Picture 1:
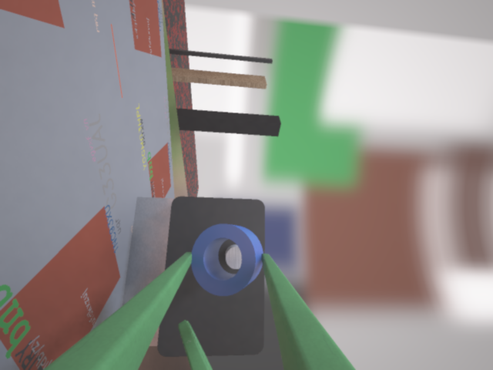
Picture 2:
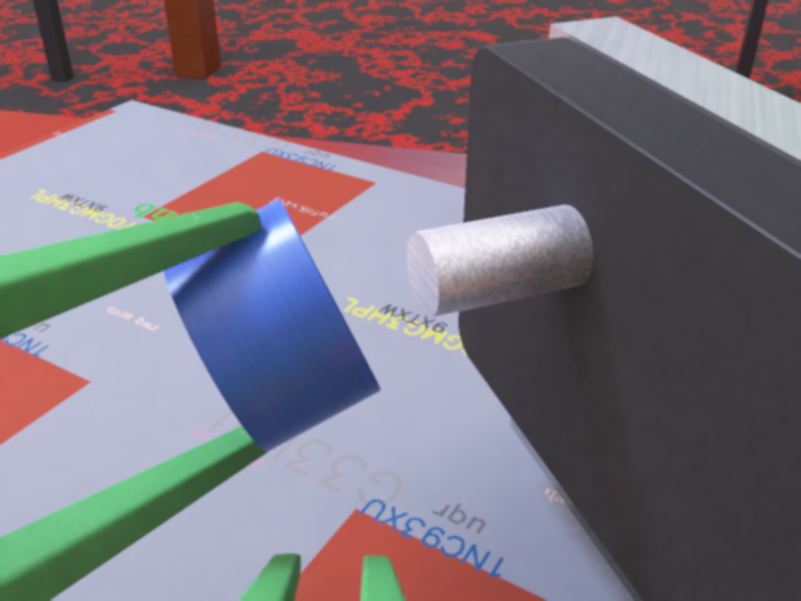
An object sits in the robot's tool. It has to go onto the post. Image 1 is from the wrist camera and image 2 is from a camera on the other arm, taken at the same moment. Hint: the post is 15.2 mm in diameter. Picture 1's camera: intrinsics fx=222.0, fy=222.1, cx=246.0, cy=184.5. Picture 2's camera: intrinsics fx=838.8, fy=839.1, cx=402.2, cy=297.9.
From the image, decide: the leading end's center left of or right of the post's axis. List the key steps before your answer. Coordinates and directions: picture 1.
Leading end at (234, 255), post at (236, 257)
Gap along the axis ≈ 15.9 mm
Pushed straight on, it lands at (233, 253)
Its miss has a component of 3.2 px left
Scale that way ≈ 1.42 px/mm
Offset = 3.2 / 1.42 = 2.3 mm
So: Left
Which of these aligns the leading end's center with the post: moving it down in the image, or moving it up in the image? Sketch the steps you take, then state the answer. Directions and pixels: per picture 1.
Leading end at (234, 255), post at (236, 257)
Gap along the axis ≈ 15.9 mm
Pushed straight on, it lands at (233, 253)
Its miss has a component of 4.3 px up in the image
Scale that way ≈ 1.48 px/mm
Offset = 4.3 / 1.48 = 2.9 mm
So: Down
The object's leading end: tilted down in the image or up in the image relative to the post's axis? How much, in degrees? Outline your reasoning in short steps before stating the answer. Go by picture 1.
Leading end at (234, 255)
20 mm back along its center line: (223, 258)
If it were straight, that would be at (236, 258)
The difference has a component of 0.5 px up in the image
At about 1.91 px/mm, that's 0.5 / 1.91 = 0.3 mm
Its tail end leans asin(0.3 / 20) = 1° that way, so its leading end points down in the image
So: Down, 1 degree
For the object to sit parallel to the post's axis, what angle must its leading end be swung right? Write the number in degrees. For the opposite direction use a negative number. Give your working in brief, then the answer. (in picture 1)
Leading end at (234, 255)
20 mm back along its center line: (223, 258)
If it were straight, that would be at (236, 258)
The difference has a component of 12.8 px left
At about 1.82 px/mm, that's 12.8 / 1.82 = 7.0 mm
Its tail end leans asin(7.0 / 20) = 20° that way, so its leading end points right
So: -20
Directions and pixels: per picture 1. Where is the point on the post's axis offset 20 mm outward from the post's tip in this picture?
(238, 261)
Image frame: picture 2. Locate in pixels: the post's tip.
(422, 275)
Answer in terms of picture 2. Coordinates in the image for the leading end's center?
(331, 295)
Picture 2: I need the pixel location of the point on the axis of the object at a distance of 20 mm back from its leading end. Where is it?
(228, 349)
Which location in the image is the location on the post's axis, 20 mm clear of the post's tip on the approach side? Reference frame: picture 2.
(311, 296)
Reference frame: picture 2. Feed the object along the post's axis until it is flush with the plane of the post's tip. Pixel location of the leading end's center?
(416, 278)
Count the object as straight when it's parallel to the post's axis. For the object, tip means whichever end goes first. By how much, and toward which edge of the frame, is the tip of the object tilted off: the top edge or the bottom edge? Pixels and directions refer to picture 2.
17° toward the top edge
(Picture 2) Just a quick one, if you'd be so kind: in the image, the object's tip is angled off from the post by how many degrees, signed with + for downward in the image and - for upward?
-17°
